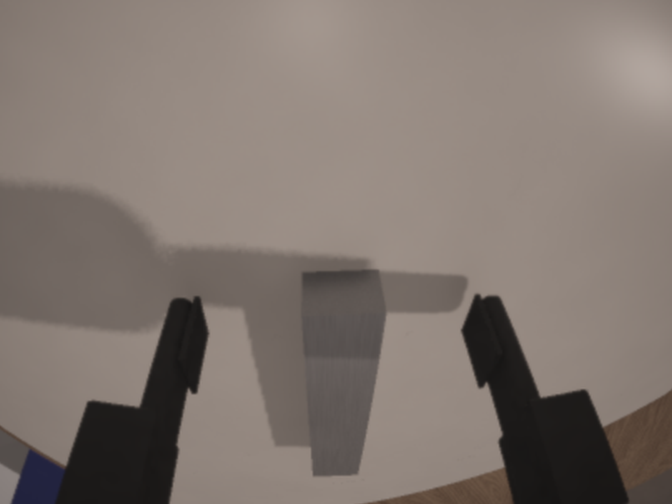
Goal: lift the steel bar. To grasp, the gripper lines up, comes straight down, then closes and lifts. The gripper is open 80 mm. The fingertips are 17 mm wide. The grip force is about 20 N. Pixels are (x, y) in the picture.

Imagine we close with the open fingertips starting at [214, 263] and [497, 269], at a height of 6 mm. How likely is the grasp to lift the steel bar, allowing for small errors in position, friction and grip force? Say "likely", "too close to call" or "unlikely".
too close to call
